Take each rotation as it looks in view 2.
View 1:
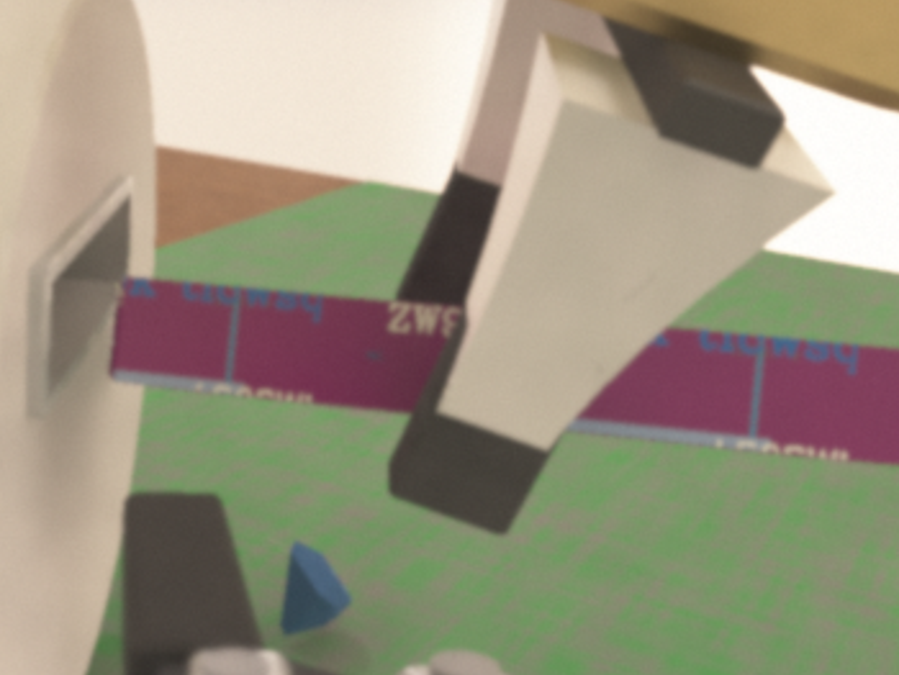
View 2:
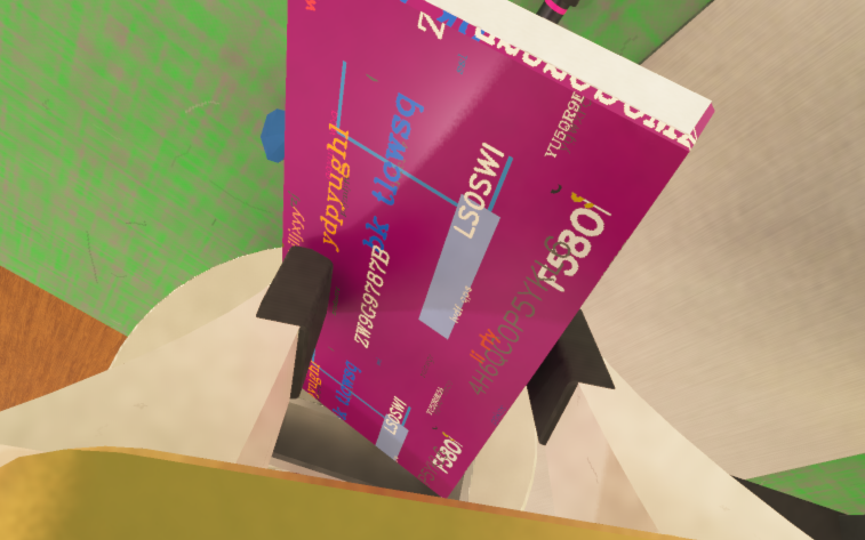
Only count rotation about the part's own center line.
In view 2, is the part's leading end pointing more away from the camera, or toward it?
Away

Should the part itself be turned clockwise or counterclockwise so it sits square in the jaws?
Counterclockwise

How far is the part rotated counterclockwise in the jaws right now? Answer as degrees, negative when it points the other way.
-30
